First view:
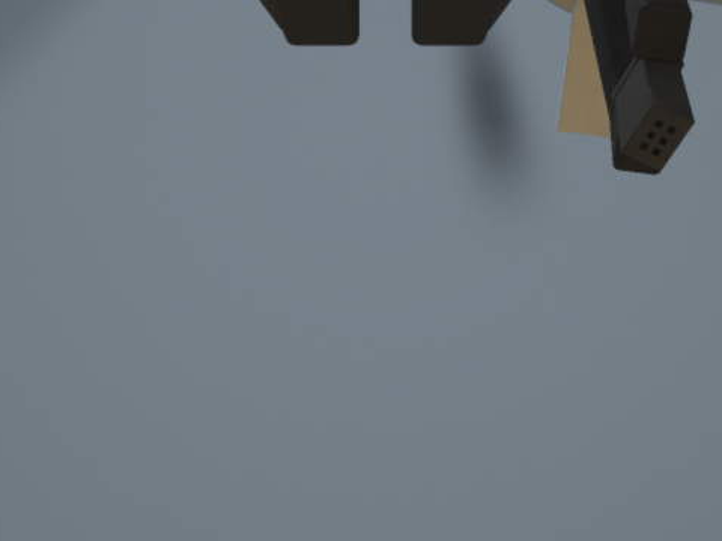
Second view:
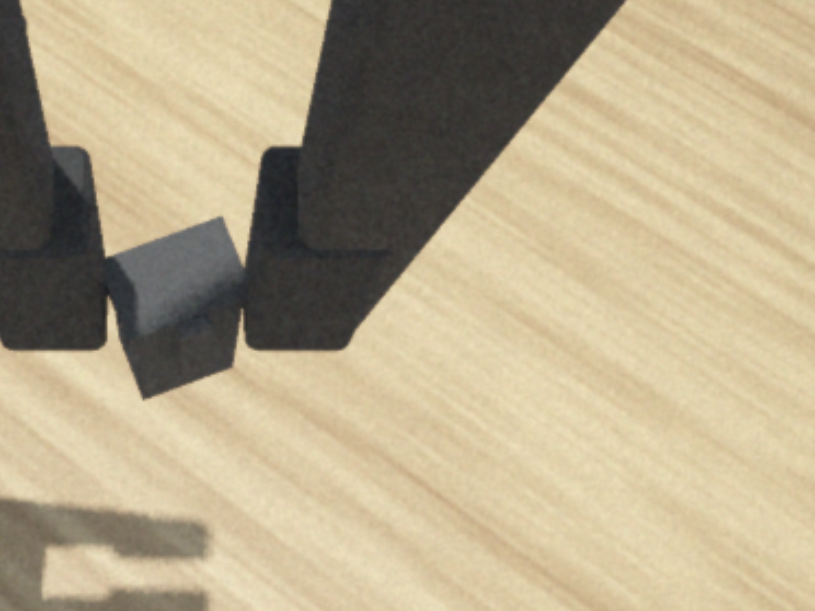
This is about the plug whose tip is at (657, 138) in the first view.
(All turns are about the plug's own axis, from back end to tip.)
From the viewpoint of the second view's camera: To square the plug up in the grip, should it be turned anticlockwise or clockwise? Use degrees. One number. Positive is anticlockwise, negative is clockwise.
-20.9
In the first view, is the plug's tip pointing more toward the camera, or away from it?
toward
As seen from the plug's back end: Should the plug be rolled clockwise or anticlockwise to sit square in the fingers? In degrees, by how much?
clockwise, 20.9°
